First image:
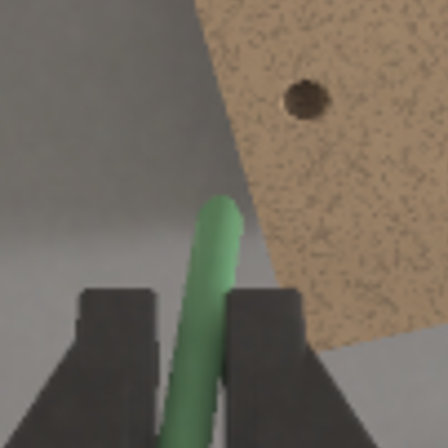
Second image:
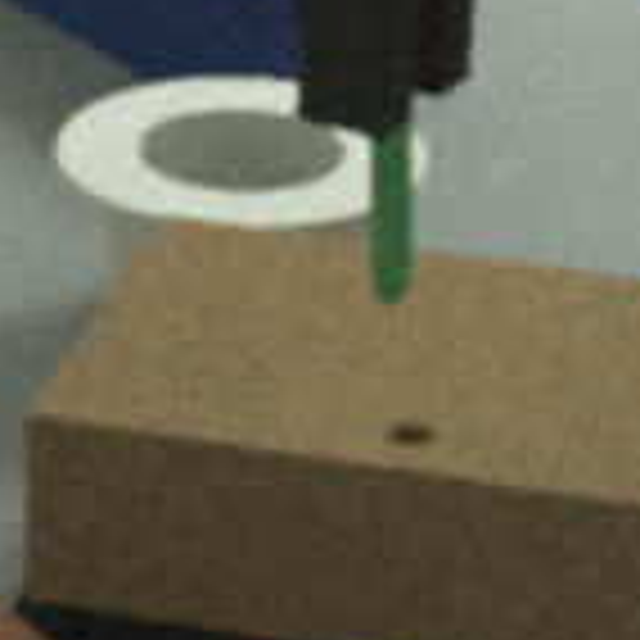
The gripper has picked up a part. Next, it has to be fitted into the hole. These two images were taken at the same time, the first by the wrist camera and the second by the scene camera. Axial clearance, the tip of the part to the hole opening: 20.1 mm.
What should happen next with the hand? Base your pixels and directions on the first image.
Tilt the part's tail end 5° right, pivoting on its tip. Move the part 9.3 mm right and 0.6 mm closer to the camera. Then push it straight in.
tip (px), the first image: [221, 207]
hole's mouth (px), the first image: [305, 102]
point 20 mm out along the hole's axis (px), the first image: [315, 196]
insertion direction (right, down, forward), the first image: [0.00, -0.49, 0.87]
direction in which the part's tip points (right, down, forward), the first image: [0.09, -0.48, 0.87]
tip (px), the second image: [390, 296]
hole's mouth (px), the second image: [411, 433]
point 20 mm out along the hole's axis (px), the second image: [420, 263]
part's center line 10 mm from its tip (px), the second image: [390, 211]
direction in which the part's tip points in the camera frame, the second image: [0.04, 0.85, 0.52]
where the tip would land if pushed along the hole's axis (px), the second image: [381, 470]
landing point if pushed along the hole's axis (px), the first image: [219, 112]
